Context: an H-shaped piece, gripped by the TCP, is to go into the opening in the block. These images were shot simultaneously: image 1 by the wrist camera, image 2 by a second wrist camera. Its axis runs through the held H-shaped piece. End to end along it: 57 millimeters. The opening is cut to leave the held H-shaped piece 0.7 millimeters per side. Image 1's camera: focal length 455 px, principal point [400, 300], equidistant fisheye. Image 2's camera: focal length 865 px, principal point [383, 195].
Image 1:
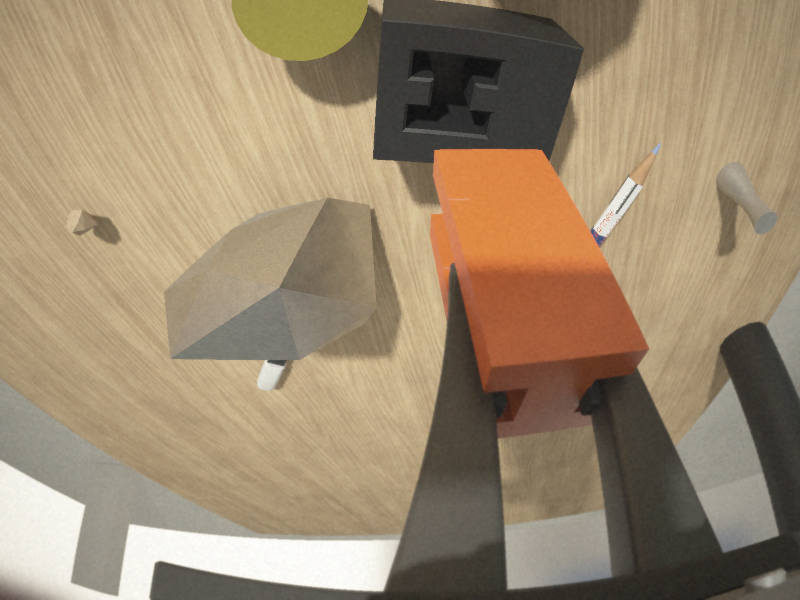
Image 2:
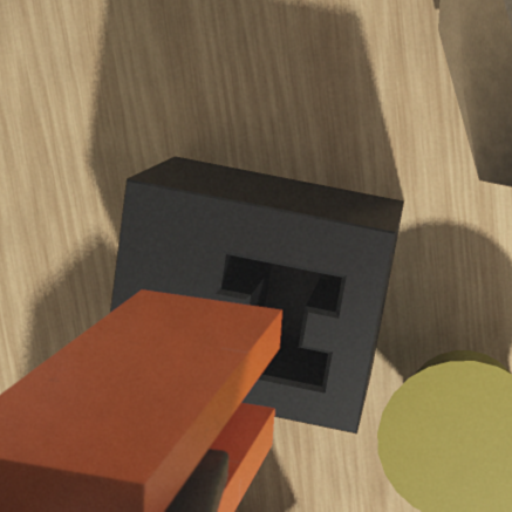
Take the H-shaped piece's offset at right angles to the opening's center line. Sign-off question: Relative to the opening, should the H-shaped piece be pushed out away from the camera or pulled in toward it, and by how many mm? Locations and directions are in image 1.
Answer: In toward the camera, 7 mm
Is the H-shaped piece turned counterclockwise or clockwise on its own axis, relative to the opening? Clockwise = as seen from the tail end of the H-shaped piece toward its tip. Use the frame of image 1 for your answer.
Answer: counterclockwise
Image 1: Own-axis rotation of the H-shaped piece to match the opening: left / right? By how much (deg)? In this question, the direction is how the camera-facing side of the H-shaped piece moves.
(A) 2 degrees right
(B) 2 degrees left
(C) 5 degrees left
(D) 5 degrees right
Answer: D
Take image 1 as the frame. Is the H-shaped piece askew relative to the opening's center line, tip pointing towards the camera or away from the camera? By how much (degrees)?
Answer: 0 degrees
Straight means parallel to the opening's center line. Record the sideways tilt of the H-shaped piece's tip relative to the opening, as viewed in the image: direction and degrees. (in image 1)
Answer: Left, 4°
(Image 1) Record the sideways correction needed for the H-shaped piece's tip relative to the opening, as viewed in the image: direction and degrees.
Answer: Right, 4°
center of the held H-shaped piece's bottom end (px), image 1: [483, 194]
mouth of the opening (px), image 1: [452, 96]
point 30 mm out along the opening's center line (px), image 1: [464, 143]
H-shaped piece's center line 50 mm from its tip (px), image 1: [543, 367]
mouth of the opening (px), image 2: [273, 322]
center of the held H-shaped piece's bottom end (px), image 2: [207, 367]
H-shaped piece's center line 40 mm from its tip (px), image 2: [103, 487]
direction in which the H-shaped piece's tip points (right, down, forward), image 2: [0.15, -0.21, 0.97]
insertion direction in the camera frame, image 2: [0.08, -0.19, 0.98]
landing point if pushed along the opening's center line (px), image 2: [260, 294]
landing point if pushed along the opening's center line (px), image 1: [462, 114]
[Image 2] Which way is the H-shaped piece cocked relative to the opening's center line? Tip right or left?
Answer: right
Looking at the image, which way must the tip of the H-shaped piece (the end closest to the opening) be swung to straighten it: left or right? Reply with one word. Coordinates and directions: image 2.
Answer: left
